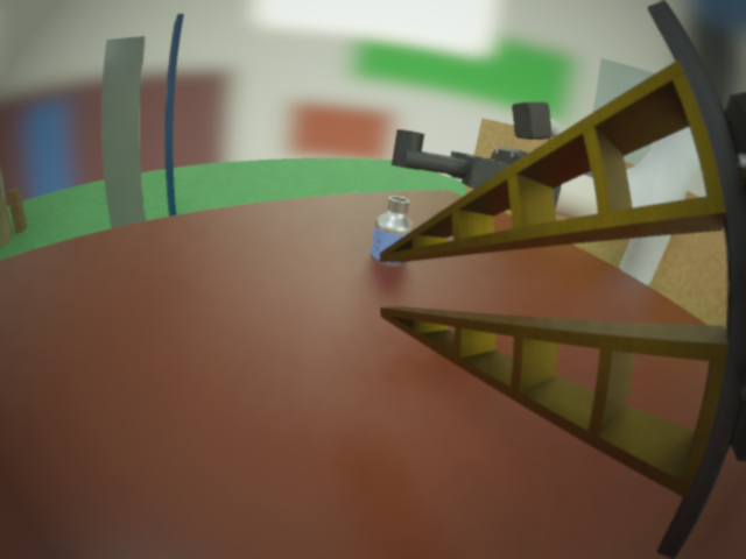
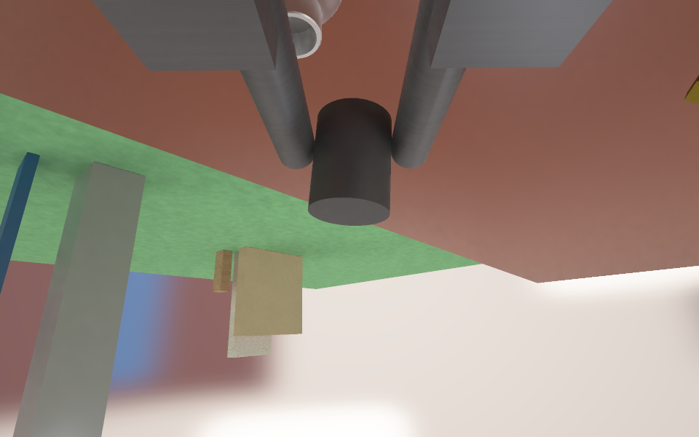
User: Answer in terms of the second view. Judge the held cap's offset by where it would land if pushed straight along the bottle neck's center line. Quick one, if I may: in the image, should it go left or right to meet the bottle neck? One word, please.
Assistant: left

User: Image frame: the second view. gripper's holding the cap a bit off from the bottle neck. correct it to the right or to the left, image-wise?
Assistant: to the left

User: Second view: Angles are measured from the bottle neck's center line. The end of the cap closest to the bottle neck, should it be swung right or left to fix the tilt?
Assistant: It should be swung left.

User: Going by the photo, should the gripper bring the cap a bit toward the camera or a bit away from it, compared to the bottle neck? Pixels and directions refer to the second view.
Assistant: A bit toward the camera, 1.5 mm.
